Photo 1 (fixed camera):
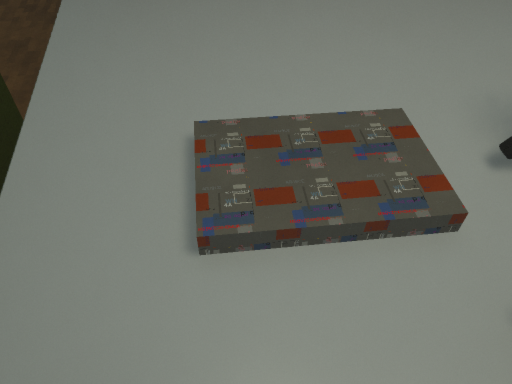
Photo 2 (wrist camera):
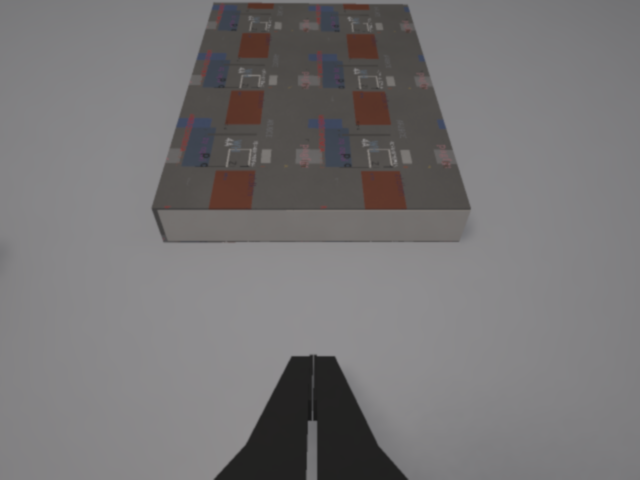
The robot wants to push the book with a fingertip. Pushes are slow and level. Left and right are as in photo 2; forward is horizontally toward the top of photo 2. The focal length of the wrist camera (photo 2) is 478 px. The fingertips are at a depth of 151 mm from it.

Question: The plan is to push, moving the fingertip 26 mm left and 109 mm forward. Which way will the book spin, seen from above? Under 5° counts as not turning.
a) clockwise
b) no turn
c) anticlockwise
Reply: a
